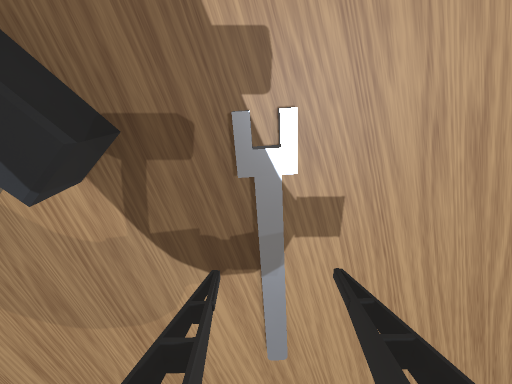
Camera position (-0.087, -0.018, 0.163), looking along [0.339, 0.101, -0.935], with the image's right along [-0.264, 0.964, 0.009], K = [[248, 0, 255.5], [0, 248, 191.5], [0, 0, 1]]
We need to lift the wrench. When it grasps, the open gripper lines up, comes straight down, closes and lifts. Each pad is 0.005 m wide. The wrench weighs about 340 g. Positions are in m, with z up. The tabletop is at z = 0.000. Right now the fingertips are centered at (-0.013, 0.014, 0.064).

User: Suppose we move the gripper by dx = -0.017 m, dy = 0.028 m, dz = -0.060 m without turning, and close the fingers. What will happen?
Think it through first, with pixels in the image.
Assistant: Open fingertips: (275, 206) and (353, 205)
Their height above the table: 0.004 m
Way in: a finger hits the wrench at (275, 207).
Answer: A finger hits the wrench on the way in.
